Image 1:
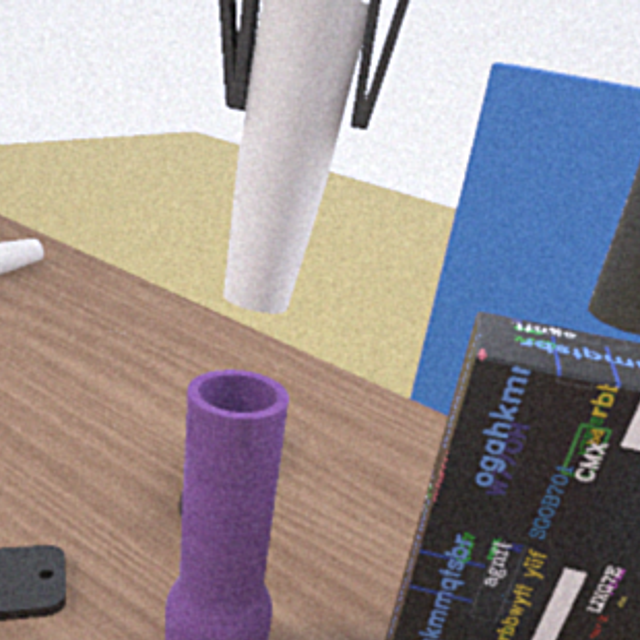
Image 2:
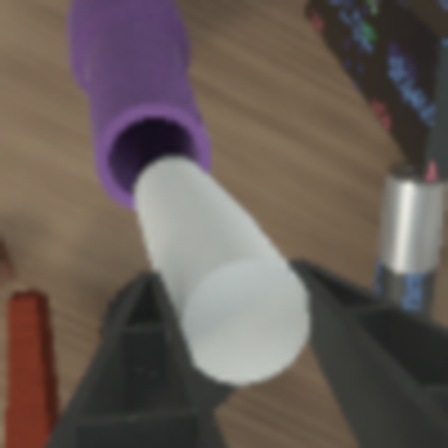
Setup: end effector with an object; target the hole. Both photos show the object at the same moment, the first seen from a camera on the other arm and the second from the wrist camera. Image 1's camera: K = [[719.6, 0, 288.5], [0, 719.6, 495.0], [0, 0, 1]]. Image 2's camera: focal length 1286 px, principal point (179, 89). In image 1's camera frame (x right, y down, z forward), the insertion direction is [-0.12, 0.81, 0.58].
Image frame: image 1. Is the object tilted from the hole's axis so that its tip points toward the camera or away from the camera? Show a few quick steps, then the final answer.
If it were straight, the object would be seen about 69° from end-on
It's seen about 73° from end-on
Its rear end leans 73 - 69 = 4° away from the camera, so its tip points toward the camera
Answer: toward
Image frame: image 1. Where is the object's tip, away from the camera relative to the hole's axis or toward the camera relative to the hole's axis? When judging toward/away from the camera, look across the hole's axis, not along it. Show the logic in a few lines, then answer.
Image 1: tip at (255, 301), hole at (238, 392)
Image 2: tip at (172, 194), hole at (153, 159)
Let g be the gap along the axis, d the offset away from image 1's camera, and s the offset to the right in image 1
s ≈ 1.6 mm
In image 1 it looks 16.2 mm out along the axis: 0.88 g + 0.47 d = 16.2
In image 2 it looks 5.8 mm out along the axis: 0.39 g - 0.92 d + 0.02 s = 5.8
Solving: g = 17.7 mm, d = 1.3 mm
Answer: away
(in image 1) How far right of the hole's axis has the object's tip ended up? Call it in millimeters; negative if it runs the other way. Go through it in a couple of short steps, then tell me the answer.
Tip at (255, 301), hole at (238, 392)
Gap along the axis ≈ 17.6 mm
Pushed straight in, it lands at (247, 390)
Its miss has a component of 8.3 px right
Scale that way ≈ 5.32 px/mm
Offset = 8.3 / 5.32 = 1.6 mm
Answer: 1.6
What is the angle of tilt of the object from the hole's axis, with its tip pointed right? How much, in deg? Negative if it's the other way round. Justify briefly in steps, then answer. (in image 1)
Tip at (255, 301)
30 mm back along its center line: (294, 112)
If it were straight, that would be at (274, 109)
The difference has a component of 21.0 px right
At about 6.57 px/mm, that's 21.0 / 6.57 = 3.2 mm
Its rear end leans asin(3.2 / 30) = 6° that way, so its tip points left
Answer: -6
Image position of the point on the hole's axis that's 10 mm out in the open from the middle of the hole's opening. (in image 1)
(242, 343)
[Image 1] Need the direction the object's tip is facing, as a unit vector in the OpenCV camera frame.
[-0.22, 0.83, 0.52]
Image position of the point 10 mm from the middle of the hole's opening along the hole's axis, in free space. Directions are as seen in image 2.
(159, 183)
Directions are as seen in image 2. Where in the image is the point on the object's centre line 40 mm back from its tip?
(235, 302)
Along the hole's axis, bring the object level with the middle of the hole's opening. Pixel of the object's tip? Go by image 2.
(161, 150)
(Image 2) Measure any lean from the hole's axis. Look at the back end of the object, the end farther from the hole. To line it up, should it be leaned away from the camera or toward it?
Away
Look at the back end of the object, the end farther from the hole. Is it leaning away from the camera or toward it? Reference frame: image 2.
Toward it
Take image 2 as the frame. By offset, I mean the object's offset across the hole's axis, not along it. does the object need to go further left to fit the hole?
yes
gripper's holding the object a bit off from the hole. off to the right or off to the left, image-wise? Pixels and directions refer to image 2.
to the right
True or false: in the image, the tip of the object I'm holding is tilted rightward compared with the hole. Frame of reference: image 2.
False
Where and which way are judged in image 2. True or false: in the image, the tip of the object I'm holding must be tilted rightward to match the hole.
True
